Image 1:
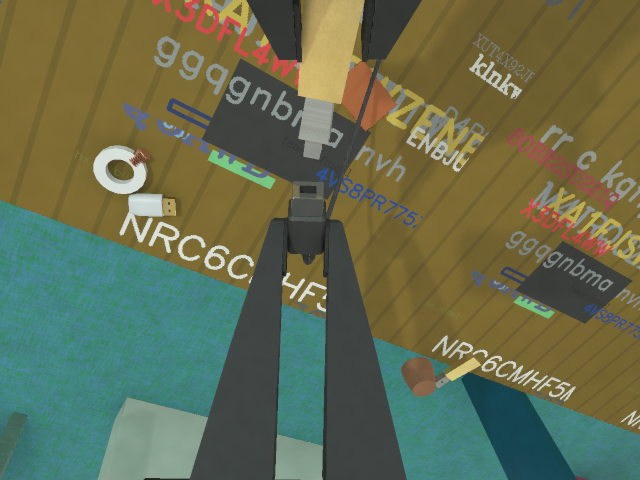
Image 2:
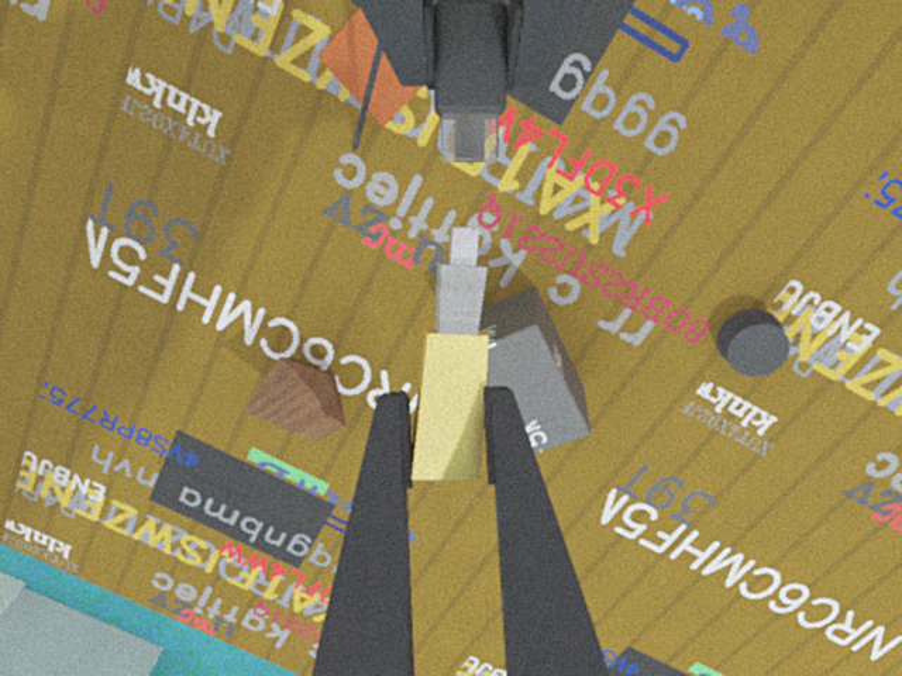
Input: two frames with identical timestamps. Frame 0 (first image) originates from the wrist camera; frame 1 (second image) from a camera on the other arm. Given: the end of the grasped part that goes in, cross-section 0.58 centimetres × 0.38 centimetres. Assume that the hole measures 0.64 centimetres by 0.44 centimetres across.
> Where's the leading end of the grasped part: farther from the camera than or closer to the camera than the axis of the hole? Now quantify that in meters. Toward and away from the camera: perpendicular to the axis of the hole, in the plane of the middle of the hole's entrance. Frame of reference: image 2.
Farther, 0.0021 m
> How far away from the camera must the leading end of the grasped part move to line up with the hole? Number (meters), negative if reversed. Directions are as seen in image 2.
-0.0021
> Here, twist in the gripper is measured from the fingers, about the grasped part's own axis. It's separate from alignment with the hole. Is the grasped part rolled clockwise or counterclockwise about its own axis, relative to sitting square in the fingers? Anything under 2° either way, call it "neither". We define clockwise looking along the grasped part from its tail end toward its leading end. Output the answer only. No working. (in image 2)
Clockwise
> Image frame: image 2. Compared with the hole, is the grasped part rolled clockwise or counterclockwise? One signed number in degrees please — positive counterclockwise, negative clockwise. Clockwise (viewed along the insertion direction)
-9
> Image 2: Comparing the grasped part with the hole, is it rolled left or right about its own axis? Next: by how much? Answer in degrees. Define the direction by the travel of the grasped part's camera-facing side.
Right, 9°
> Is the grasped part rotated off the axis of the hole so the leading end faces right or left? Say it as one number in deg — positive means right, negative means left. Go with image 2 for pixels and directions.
5
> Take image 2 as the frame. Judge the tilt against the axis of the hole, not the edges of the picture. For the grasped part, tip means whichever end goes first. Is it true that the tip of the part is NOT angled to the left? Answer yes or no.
yes
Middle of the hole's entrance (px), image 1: [308, 189]
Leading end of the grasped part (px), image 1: [311, 155]
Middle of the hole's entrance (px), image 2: [469, 161]
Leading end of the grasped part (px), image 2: [464, 227]
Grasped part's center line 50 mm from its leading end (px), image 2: [447, 438]
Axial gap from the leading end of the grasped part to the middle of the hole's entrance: 0.0143 m
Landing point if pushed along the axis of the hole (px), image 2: [465, 161]
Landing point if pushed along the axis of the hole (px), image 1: [310, 185]
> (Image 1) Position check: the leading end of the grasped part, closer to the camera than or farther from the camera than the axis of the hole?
Farther
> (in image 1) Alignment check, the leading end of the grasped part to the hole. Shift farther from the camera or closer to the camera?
Closer
